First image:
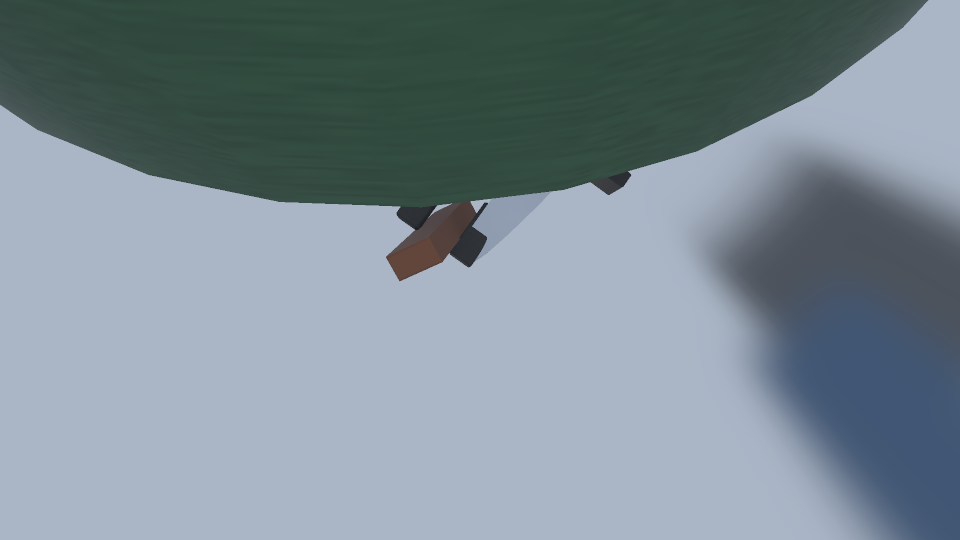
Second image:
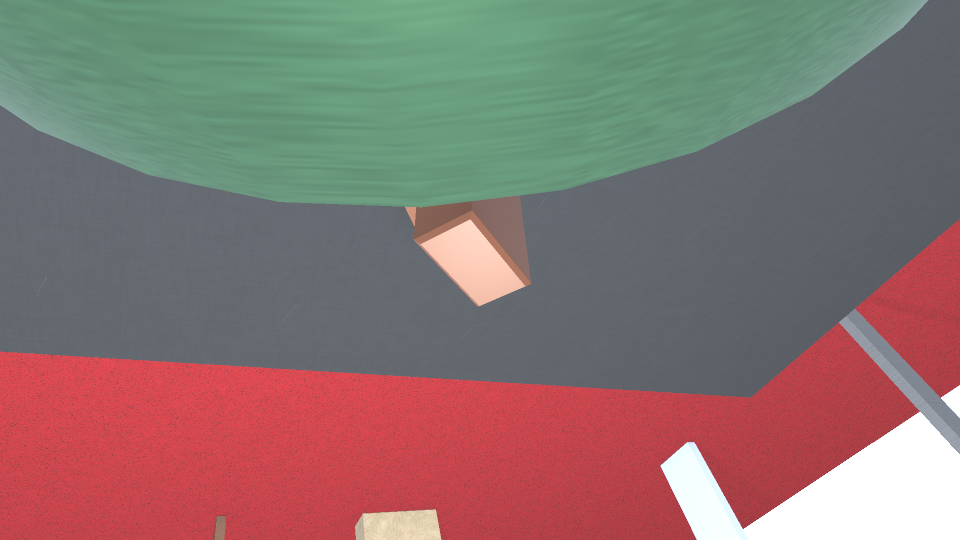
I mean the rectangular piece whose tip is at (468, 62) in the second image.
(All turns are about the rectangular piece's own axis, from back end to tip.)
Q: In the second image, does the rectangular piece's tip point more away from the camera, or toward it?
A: away
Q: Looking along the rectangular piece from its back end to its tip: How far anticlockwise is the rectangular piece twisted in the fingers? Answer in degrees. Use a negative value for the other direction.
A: 29
